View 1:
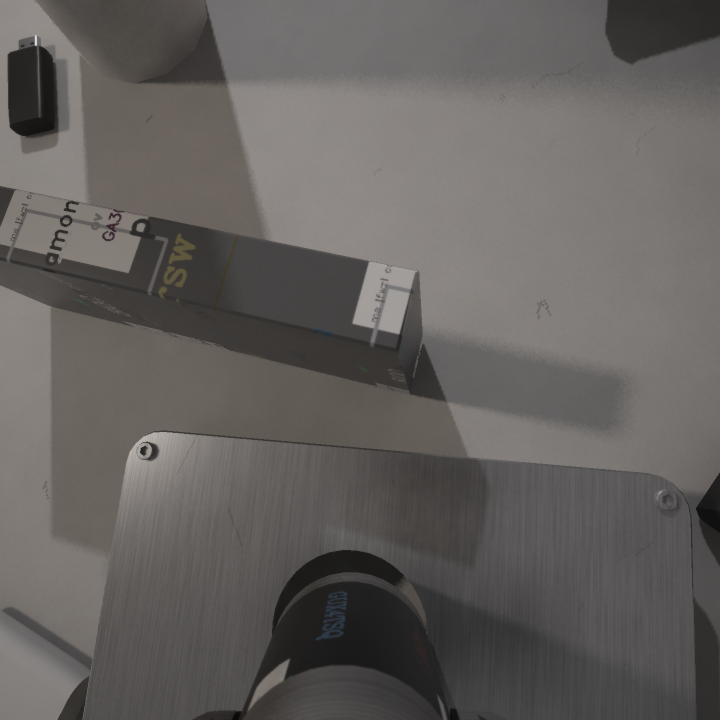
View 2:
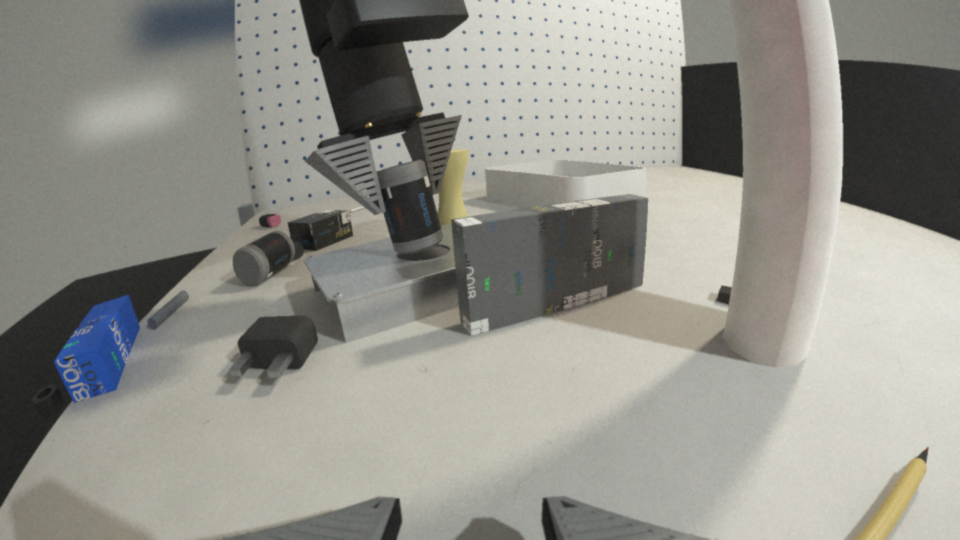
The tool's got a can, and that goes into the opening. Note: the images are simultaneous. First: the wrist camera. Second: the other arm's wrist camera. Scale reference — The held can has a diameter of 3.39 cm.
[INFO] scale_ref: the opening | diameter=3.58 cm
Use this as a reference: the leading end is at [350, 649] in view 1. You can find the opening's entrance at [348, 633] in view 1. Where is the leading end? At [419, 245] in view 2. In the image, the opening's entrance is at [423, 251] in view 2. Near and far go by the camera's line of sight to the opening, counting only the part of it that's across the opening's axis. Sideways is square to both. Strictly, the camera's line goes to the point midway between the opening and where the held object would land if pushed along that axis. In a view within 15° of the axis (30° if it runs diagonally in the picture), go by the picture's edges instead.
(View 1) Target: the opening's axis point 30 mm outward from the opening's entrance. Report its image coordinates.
[322, 685]
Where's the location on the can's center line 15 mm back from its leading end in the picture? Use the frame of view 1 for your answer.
[348, 685]
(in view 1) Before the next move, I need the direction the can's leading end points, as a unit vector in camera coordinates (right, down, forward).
[0.01, 0.09, 1.00]
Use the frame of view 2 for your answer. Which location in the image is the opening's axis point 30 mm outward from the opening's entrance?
[418, 207]
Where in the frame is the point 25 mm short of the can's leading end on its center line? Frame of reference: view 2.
[409, 209]
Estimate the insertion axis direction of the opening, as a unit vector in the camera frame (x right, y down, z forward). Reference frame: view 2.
[0.06, 0.93, 0.35]
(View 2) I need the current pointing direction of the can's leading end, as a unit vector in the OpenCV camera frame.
[0.22, 0.92, 0.33]
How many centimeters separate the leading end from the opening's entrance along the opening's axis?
0.40 cm
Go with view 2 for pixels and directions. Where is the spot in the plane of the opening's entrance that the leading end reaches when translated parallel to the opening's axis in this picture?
[420, 251]
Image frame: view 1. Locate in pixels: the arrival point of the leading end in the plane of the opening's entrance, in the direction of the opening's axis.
[353, 643]
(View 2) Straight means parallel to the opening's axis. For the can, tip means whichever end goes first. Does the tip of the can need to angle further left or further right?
Further left
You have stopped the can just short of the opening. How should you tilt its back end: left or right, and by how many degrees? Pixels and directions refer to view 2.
Right, 9.0°
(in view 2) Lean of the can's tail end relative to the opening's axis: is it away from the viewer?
yes
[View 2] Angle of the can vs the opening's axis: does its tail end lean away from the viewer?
yes
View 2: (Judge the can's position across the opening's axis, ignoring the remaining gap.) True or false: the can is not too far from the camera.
False
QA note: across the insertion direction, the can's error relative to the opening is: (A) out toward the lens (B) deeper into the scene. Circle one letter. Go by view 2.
B
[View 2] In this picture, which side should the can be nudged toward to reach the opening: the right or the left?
It should be nudged toward the right.
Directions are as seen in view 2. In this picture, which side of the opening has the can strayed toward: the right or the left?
It has strayed toward the left.
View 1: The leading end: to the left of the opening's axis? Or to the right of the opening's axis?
right
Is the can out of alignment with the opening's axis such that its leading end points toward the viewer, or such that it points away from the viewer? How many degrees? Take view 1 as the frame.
2.8° toward
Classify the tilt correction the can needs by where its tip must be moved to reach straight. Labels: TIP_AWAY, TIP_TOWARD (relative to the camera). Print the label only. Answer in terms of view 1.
TIP_AWAY
